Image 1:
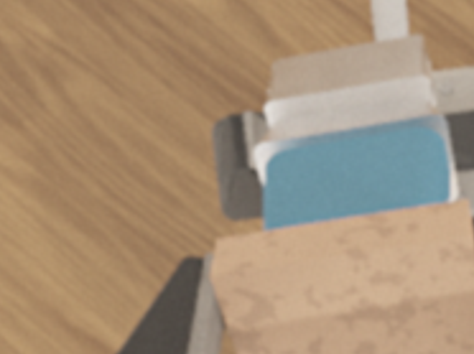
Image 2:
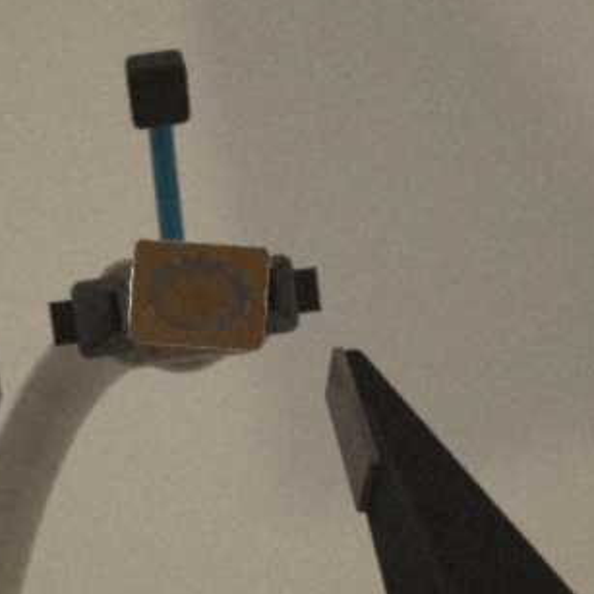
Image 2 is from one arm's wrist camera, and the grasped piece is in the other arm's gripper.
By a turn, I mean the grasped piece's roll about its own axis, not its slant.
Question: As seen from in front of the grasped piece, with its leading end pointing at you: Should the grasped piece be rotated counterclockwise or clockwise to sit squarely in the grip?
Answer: Counterclockwise

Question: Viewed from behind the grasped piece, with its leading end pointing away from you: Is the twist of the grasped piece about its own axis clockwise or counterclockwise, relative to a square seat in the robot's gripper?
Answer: Counterclockwise

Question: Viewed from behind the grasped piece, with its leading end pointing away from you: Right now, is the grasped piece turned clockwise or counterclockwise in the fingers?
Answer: Counterclockwise

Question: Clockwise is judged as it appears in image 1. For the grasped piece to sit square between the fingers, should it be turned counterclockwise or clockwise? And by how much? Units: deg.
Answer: 11° clockwise
